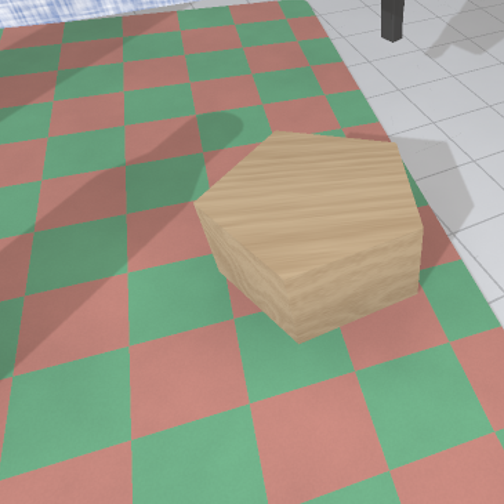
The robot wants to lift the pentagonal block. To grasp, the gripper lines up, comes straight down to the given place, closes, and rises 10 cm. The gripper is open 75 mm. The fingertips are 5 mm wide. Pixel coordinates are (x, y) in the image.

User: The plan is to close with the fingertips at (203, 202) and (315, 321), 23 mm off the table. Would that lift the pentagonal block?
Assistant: Yes.
